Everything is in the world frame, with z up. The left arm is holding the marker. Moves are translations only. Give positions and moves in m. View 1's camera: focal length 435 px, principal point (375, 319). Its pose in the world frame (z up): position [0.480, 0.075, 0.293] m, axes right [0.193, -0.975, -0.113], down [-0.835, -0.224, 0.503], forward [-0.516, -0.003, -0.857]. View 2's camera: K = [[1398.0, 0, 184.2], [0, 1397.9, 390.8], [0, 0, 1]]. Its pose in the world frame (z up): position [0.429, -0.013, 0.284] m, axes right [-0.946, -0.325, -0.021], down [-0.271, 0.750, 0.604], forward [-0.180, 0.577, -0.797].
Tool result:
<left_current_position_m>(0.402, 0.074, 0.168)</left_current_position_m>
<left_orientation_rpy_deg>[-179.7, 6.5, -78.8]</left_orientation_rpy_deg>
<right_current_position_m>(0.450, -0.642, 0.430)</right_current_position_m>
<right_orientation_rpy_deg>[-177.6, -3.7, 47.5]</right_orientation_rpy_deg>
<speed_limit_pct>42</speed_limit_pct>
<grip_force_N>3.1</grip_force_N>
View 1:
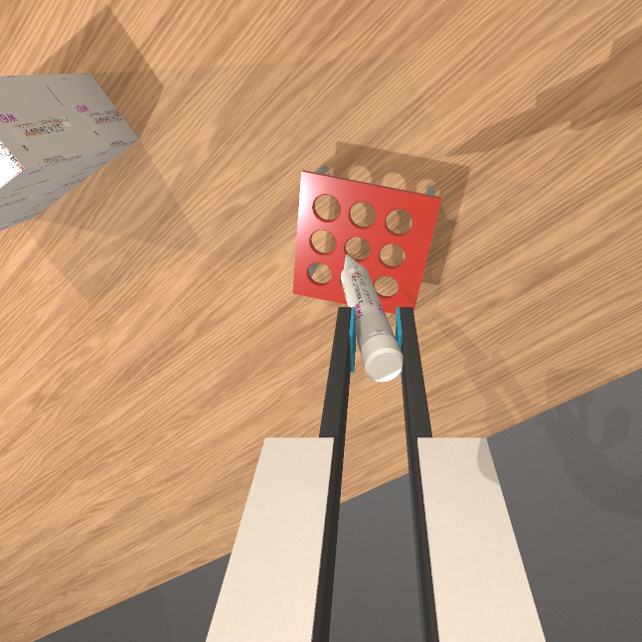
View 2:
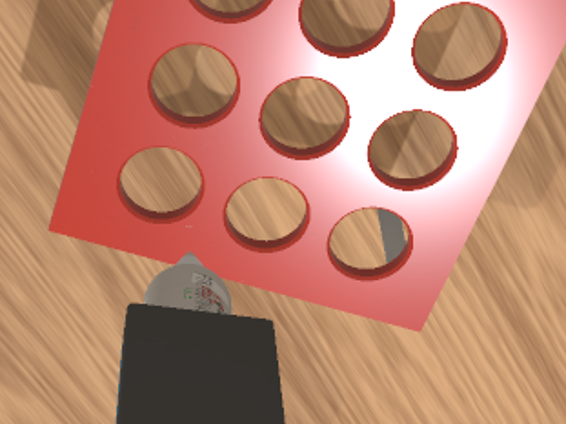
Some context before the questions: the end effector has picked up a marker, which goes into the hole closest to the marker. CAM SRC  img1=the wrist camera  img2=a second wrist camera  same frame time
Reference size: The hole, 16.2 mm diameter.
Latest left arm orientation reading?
[-179.7, 6.5, -78.8]
